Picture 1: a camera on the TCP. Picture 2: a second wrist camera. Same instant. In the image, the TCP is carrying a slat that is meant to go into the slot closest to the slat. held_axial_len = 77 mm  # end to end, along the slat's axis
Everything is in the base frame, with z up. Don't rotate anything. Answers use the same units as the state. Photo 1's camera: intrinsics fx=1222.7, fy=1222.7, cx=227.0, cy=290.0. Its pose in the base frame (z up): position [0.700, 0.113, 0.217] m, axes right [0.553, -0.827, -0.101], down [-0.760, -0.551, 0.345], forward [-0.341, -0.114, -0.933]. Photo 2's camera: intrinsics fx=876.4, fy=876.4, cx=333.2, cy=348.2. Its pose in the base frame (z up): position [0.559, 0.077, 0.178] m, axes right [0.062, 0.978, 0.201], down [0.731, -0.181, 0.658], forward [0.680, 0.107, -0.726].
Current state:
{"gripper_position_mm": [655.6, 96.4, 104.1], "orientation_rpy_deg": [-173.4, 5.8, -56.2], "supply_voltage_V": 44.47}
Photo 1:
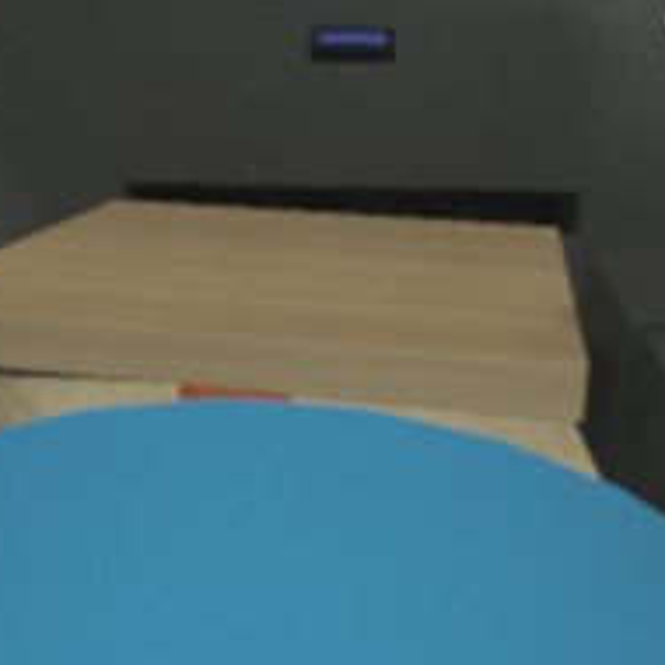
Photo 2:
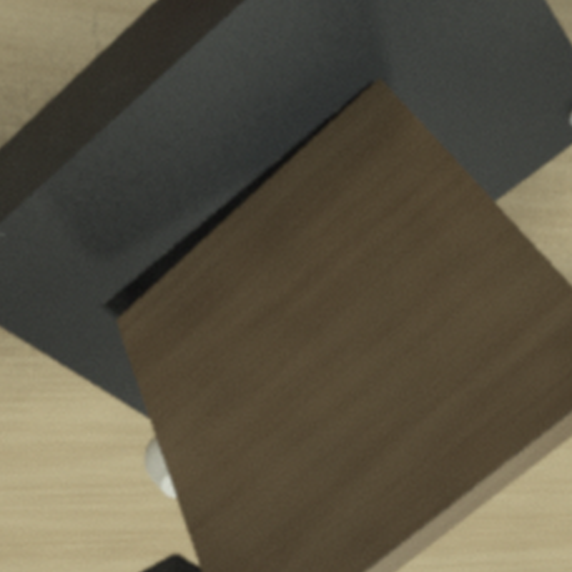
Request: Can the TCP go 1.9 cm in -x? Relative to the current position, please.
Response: [-19.0, 0.0, 0.0]
